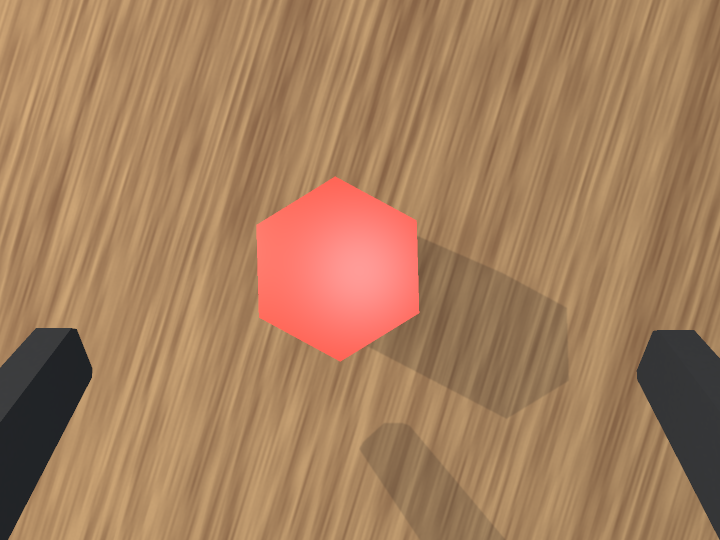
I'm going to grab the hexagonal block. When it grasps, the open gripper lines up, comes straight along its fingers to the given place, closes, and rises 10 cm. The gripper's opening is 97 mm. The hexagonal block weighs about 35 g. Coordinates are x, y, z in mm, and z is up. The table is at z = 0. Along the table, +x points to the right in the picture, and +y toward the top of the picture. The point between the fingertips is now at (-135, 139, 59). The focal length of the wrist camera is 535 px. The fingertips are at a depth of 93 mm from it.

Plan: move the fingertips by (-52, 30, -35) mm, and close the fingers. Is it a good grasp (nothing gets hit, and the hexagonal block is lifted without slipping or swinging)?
No.
